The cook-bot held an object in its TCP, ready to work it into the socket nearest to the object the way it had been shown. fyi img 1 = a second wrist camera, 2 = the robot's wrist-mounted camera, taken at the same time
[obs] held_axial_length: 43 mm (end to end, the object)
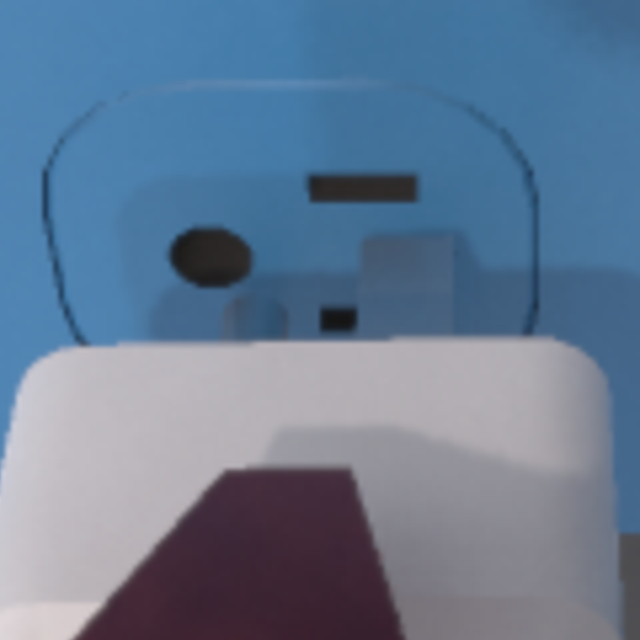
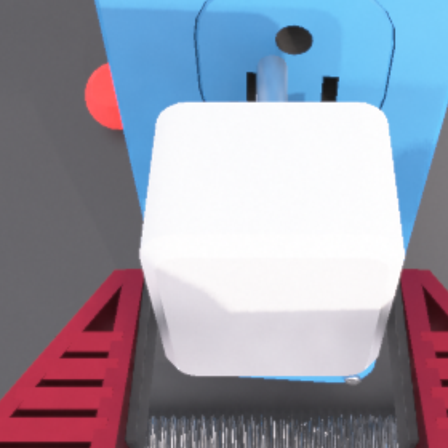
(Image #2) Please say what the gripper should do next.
Swing the object's tail end 4° to the left, pivoting on its leading end. Shift the object 3.1 mm to the right and 3.2 mm toward the viewer. Then push it straight in.
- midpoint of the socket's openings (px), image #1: (294, 256)
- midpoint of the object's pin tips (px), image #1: (339, 313)
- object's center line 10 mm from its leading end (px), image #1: (332, 411)
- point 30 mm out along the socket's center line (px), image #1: (266, 592)
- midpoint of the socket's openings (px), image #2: (292, 68)
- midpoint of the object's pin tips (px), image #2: (272, 91)
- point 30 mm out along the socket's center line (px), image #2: (282, 215)
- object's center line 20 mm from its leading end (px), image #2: (272, 185)
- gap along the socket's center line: 2.4 mm
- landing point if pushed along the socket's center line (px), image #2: (272, 81)
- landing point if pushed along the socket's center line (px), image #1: (341, 289)
